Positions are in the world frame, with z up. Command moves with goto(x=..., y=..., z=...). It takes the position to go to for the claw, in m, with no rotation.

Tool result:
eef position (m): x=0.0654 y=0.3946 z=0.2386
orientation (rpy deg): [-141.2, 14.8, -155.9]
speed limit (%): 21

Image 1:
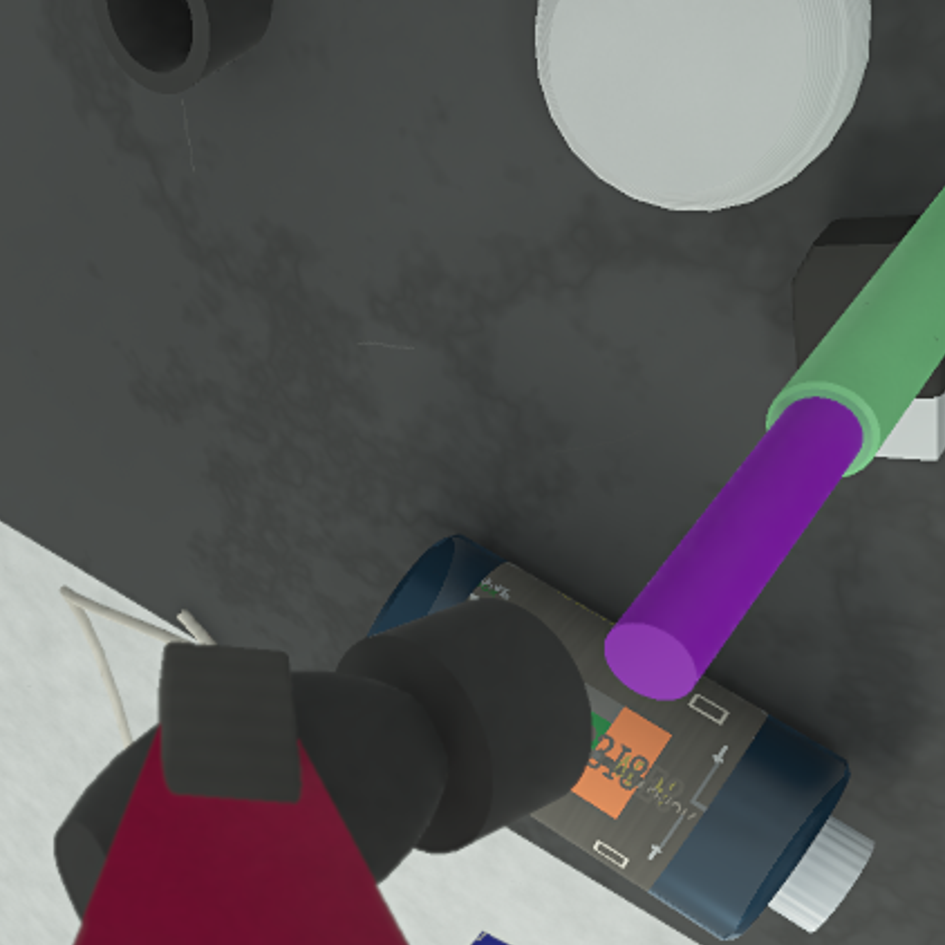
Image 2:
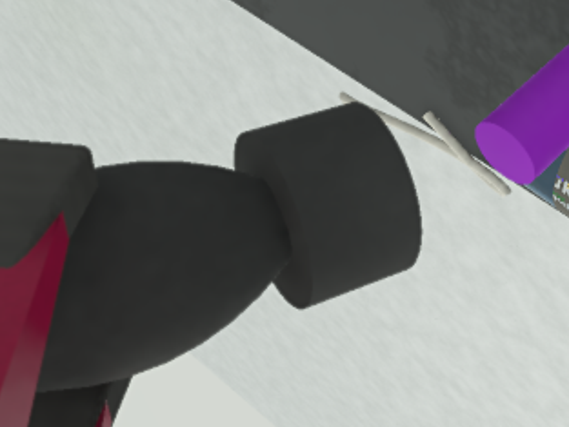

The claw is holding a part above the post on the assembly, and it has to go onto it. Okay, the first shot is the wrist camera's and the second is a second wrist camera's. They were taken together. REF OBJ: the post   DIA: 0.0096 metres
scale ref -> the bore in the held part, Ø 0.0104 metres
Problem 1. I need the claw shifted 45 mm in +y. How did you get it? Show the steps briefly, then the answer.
Now at x=0.0654 y=0.3946 z=0.2386
Move by x=0.0000 y=0.0450 z=0.0000
x: 0.0654 + 0.0000 = 0.0654
y: 0.3946 + 0.0450 = 0.4396
z: 0.2386 + 0.0000 = 0.2386
Answer: goto(x=0.0654, y=0.4396, z=0.2386)
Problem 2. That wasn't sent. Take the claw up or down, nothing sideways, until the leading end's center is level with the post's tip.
goto(x=0.0654, y=0.3946, z=0.2258)
